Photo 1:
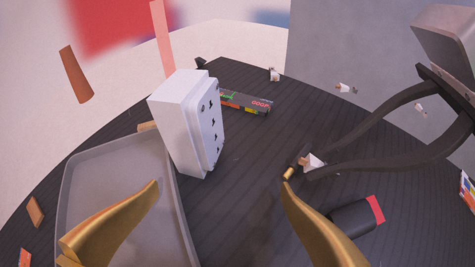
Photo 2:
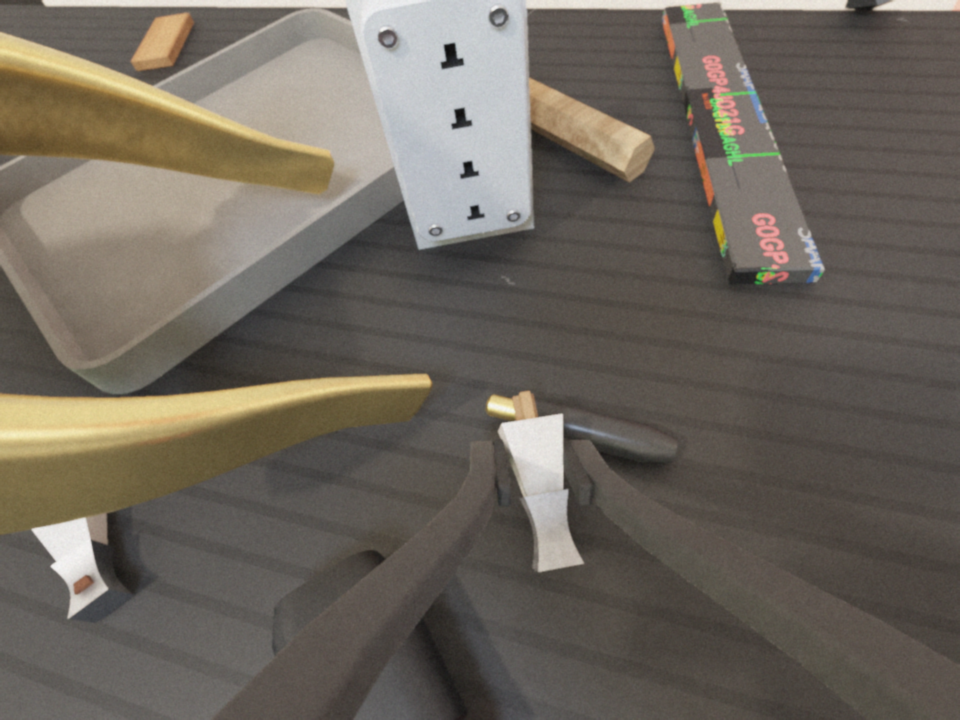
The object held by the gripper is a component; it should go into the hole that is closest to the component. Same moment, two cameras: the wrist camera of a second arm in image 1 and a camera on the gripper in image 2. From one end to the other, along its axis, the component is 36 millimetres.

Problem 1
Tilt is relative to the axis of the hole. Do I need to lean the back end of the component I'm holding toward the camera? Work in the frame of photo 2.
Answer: Yes.
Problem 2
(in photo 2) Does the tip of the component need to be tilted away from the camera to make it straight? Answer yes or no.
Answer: yes
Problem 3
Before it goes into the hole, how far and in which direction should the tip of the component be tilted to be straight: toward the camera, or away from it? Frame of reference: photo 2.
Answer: 17° away from the camera
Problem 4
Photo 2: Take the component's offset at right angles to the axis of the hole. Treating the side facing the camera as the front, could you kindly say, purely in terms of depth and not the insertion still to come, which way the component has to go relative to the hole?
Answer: Toward the back
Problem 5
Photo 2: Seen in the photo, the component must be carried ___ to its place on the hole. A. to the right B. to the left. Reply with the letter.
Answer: B
